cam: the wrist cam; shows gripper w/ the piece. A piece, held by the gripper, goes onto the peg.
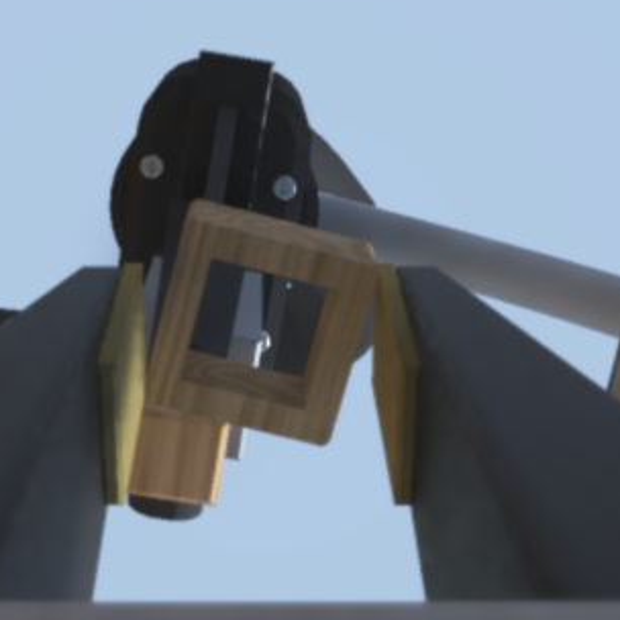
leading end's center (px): (259, 307)
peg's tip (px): (177, 459)
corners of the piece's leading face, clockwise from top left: (192, 196), (374, 243), (324, 413), (148, 370)
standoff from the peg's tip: 8 mm
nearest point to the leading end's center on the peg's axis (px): (173, 483)
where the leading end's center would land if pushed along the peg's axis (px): (259, 291)
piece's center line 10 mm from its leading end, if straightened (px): (260, 330)
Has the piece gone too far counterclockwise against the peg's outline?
No
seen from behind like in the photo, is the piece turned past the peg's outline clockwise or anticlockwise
clockwise
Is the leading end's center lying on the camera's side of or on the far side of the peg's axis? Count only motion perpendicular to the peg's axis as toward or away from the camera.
camera's side
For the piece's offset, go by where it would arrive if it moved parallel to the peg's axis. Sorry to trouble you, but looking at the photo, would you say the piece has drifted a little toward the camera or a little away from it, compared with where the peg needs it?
toward
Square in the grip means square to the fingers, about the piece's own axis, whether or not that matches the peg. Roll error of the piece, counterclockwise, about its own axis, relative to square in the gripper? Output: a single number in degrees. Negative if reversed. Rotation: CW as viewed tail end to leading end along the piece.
-15
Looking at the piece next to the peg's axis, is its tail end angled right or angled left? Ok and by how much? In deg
0°
